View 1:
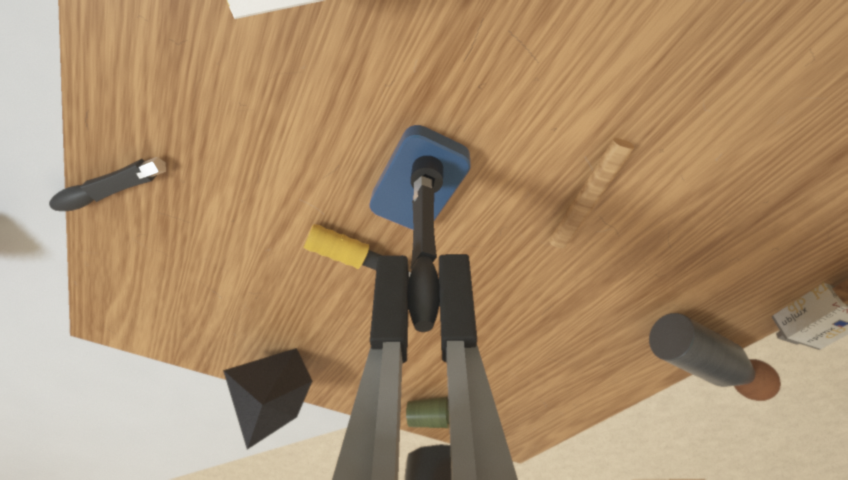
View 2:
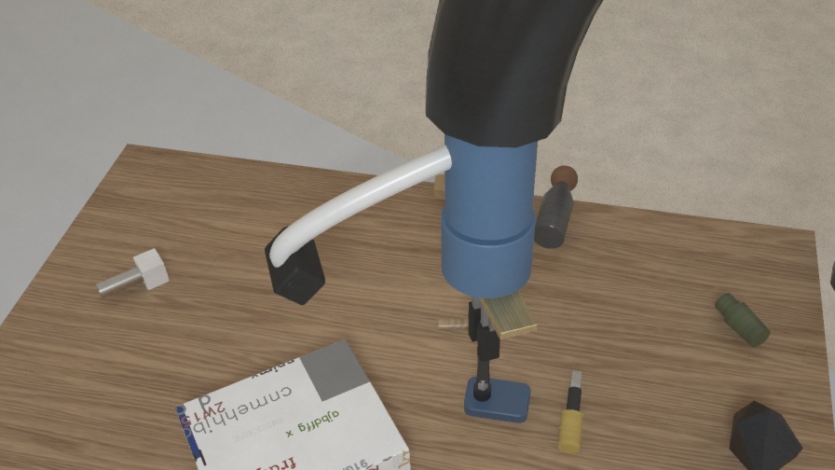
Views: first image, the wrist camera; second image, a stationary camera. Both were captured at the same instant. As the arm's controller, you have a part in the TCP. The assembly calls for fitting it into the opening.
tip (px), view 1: [423, 183]
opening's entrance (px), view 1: [426, 181]
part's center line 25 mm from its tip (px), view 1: [423, 226]
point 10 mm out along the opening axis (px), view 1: [425, 197]
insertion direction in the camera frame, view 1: [0.05, -0.69, 0.72]
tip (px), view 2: [482, 387]
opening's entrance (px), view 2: [482, 387]
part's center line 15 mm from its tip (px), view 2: [483, 373]
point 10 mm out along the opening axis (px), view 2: [482, 378]
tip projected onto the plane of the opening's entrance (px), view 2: [482, 388]
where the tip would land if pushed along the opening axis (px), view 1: [423, 180]
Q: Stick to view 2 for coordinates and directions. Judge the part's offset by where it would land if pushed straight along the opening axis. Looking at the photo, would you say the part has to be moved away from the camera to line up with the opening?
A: Yes
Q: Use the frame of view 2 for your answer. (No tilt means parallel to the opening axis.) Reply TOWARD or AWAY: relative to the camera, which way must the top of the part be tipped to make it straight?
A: TOWARD
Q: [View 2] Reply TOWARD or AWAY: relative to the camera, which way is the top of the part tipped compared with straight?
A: AWAY
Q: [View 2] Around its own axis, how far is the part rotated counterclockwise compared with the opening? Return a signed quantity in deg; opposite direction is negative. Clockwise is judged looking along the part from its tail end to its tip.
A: 2
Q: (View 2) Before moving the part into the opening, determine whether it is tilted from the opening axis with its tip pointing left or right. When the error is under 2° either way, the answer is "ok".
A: ok
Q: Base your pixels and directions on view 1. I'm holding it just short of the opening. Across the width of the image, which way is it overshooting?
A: To the left.
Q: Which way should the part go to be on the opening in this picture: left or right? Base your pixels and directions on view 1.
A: right
